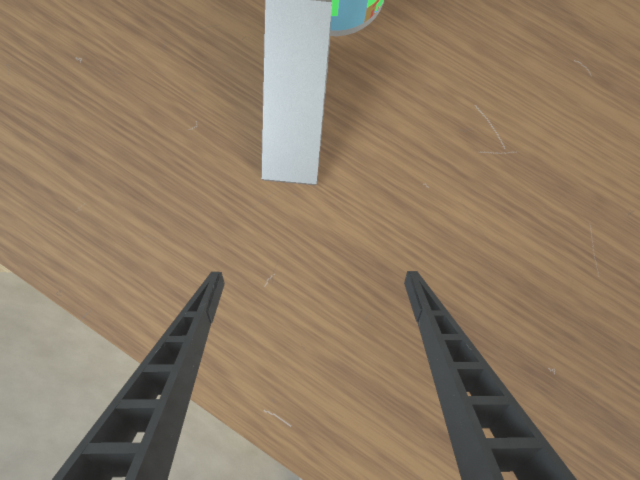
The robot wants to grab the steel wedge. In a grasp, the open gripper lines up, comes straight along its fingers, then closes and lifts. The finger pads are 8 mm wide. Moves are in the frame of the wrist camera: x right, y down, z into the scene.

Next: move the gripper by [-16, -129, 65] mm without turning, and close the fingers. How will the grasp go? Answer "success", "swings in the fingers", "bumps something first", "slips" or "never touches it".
success
